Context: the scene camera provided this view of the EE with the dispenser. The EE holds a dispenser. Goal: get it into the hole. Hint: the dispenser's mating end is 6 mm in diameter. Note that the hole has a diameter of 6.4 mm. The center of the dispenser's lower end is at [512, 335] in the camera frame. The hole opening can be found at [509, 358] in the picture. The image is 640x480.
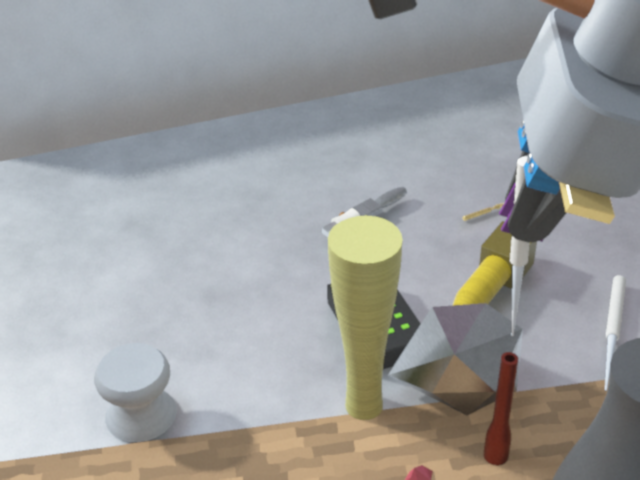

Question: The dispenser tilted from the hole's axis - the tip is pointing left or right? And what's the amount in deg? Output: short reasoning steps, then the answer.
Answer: Tip at [512, 335]
50 mm back along its center line: [518, 267]
If it were straight, that would be at [521, 271]
The difference has a component of 4.0 px left
At about 1.85 px/mm, that's 4.0 / 1.85 = 2.2 mm
Its top leans asin(2.2 / 50) = 3° that way, so its tip points right
Answer: 3° right

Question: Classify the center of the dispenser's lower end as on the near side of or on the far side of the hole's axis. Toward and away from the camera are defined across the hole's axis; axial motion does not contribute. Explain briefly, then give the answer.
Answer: Tip at [512, 335], hole at [509, 358]
Gap along the axis ≈ 17.0 mm
Pushed straight in, it lands at [509, 355]
Its miss has a component of 2.7 px to the far side
Scale that way ≈ 1.21 px/mm
Offset = 2.7 / 1.21 = 2.2 mm
Answer: Far side

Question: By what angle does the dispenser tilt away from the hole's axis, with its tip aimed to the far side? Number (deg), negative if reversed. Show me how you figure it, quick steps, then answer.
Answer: If it were straight, the dispenser would be seen about 45° from end-on
It's seen about 49° from end-on
Its top leans 49 - 45 = 4° to the far side, so its tip points to the near side
Answer: -4
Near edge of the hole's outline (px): [509, 362]
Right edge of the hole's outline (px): [515, 359]
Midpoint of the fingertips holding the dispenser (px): [520, 227]
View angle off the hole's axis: 44°
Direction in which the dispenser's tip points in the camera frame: [0.05, 0.82, 0.58]
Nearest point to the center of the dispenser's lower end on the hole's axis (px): [512, 338]
